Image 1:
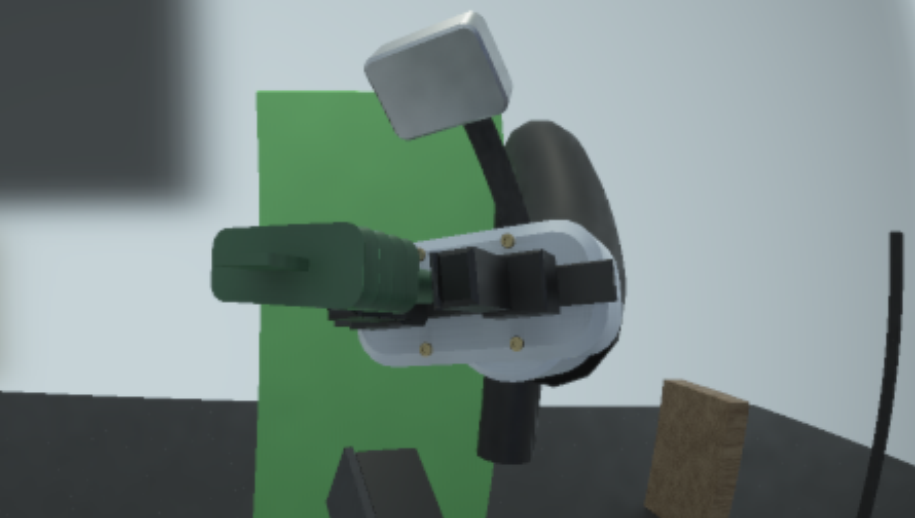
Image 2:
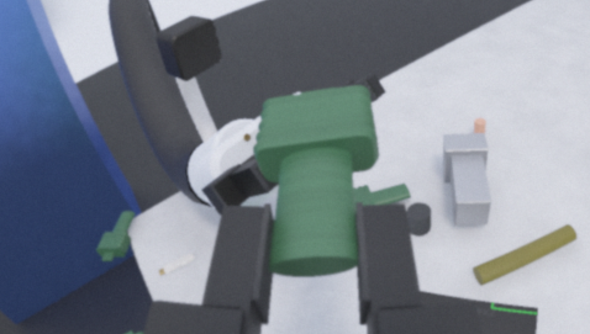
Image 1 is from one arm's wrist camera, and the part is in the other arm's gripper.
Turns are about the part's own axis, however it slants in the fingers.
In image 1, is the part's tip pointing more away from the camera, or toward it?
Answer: toward

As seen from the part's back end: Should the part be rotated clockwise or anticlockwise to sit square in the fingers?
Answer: clockwise

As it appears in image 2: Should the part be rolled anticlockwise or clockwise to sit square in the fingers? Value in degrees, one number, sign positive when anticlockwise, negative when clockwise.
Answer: -8.5

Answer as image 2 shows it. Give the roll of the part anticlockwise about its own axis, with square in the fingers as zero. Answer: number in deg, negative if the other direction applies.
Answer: +8.5
